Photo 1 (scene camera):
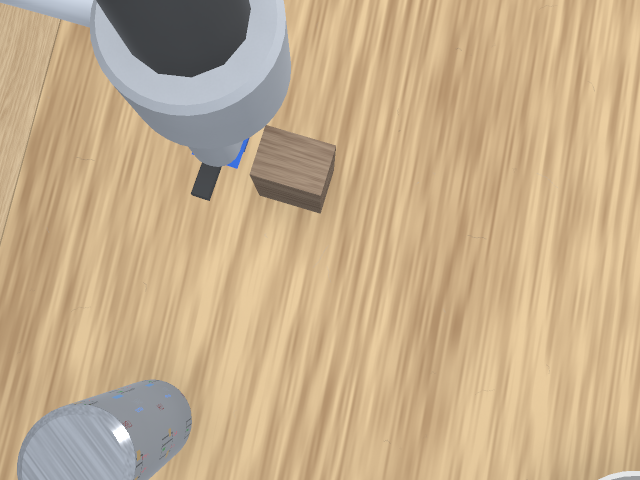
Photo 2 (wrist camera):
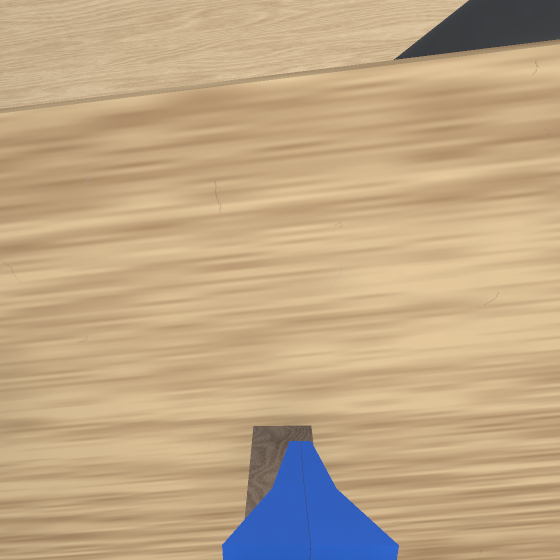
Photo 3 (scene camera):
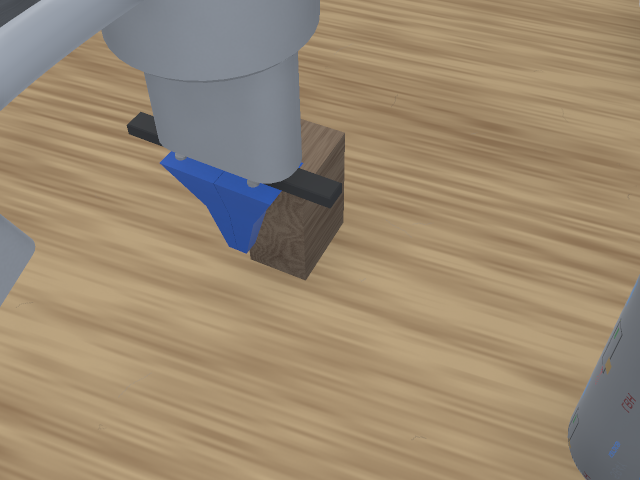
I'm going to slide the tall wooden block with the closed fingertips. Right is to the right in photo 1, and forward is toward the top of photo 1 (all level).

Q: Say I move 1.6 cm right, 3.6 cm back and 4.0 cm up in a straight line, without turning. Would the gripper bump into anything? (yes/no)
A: yes
